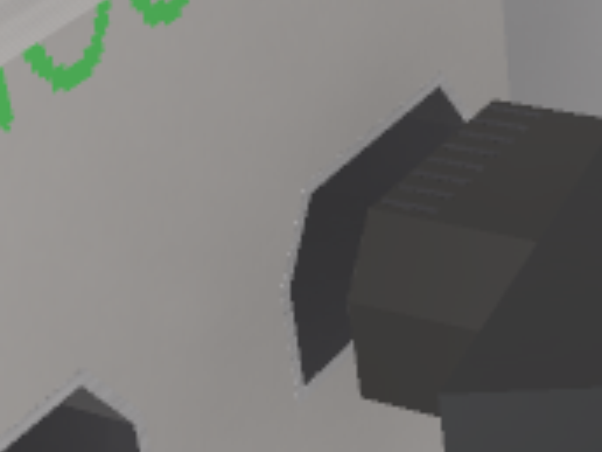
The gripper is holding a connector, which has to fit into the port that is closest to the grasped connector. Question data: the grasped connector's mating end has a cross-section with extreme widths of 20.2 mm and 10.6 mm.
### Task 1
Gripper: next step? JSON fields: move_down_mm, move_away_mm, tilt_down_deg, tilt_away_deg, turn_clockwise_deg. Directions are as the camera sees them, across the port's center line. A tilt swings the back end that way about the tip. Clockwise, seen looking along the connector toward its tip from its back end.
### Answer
{"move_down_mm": -0.1, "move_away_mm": 0.1, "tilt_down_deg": 0, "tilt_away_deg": 0, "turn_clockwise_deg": 0}

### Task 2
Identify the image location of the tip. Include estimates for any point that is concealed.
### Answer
[438, 231]

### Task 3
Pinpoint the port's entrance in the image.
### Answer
[386, 220]

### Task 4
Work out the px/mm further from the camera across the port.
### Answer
8.3

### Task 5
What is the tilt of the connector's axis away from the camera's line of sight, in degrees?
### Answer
62°

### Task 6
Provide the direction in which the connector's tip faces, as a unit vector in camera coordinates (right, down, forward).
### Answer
[-0.85, -0.20, 0.48]

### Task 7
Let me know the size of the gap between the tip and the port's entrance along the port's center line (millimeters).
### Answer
4 mm

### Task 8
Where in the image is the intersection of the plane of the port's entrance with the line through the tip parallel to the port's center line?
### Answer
[385, 220]
